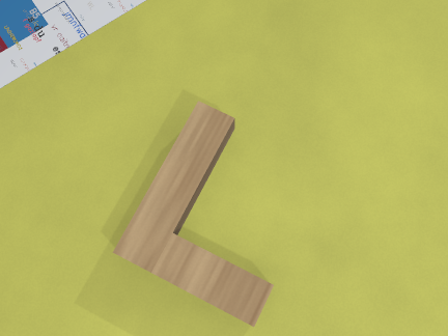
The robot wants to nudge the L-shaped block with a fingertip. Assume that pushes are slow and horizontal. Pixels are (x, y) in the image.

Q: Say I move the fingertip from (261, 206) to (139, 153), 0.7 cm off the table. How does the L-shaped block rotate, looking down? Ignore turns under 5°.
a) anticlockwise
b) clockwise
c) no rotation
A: a
